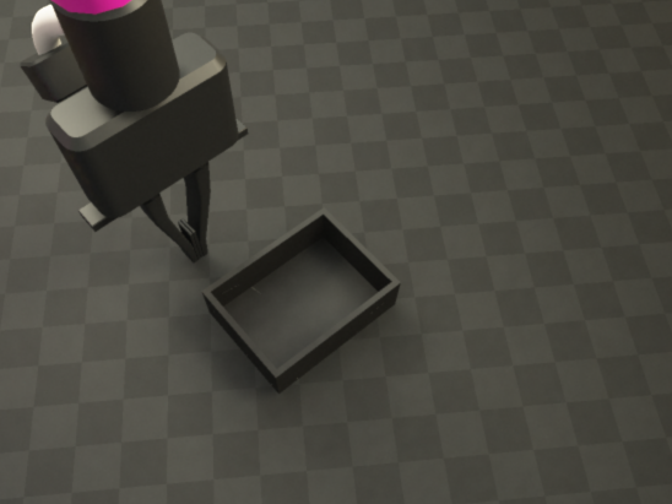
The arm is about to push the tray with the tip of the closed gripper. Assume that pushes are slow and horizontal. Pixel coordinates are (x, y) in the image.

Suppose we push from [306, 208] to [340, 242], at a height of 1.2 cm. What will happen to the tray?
It slides, and turns clockwise by about 20° (seen from above).
